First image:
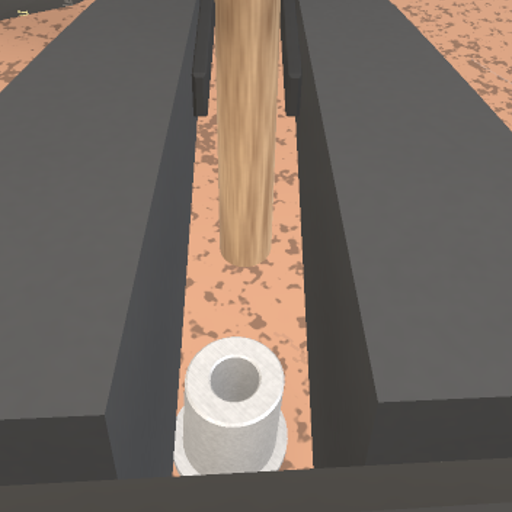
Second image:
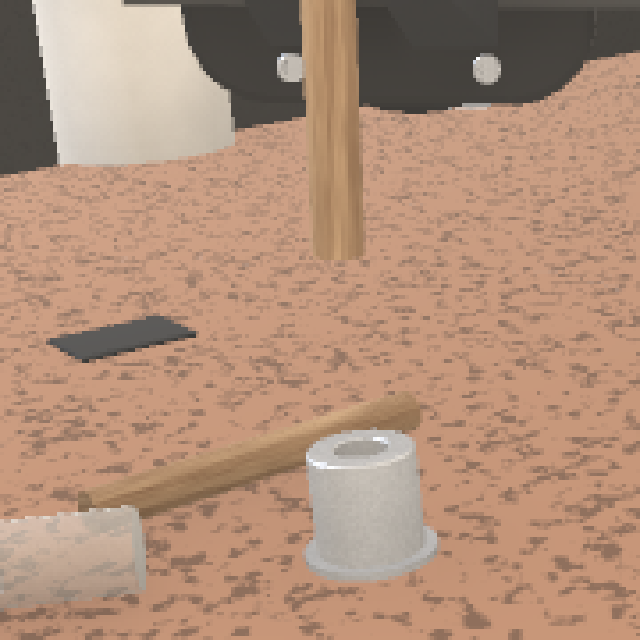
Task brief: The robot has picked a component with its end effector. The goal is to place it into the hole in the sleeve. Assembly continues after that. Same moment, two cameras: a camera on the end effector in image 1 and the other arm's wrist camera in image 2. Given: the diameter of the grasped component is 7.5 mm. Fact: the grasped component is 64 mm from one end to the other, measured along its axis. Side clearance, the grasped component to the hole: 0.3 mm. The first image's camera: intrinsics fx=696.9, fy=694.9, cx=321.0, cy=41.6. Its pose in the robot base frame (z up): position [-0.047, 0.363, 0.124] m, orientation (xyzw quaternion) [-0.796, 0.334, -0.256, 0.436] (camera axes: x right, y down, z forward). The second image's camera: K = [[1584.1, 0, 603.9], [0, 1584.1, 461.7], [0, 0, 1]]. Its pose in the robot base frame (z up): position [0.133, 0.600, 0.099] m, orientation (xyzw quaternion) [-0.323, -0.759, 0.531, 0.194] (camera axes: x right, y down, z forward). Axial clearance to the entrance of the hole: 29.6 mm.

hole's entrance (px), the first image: (235, 377)
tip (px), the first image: (245, 245)
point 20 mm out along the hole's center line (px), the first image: (242, 295)
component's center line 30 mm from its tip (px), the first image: (247, 83)
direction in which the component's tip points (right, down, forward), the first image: [-0.07, 0.83, 0.56]
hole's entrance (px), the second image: (360, 447)
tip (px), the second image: (338, 255)
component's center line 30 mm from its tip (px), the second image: (329, 37)
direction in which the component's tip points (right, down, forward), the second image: [-0.01, 0.96, 0.29]
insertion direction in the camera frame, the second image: [0.05, 0.93, 0.36]
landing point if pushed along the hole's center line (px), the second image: (360, 449)
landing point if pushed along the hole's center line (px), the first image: (234, 373)
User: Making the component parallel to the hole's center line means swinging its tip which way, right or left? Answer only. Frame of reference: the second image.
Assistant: right
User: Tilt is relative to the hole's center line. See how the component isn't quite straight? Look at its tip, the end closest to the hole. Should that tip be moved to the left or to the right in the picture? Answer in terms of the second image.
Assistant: Right
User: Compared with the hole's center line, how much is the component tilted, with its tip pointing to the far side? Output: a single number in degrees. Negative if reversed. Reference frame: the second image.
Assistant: -4
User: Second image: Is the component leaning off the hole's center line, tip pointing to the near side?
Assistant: yes
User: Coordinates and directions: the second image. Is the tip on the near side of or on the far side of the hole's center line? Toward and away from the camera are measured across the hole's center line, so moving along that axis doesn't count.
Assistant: near side
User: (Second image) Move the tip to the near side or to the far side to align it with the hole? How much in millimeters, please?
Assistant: far side, 1 mm
